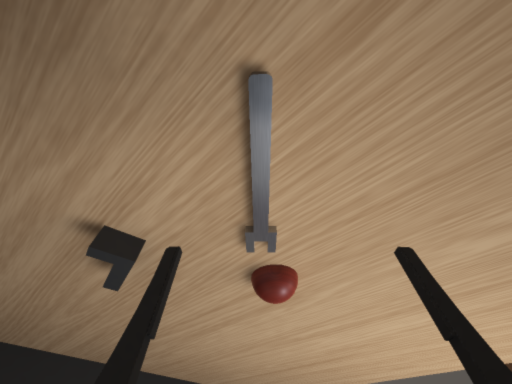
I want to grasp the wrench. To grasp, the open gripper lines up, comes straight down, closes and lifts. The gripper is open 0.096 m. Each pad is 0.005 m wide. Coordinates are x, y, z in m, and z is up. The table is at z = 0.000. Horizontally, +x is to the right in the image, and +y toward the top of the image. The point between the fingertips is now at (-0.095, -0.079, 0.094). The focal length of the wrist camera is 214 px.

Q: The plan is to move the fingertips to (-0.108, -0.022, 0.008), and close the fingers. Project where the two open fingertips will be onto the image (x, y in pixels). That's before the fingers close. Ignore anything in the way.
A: (180, 71) and (341, 70)

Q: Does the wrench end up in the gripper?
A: No
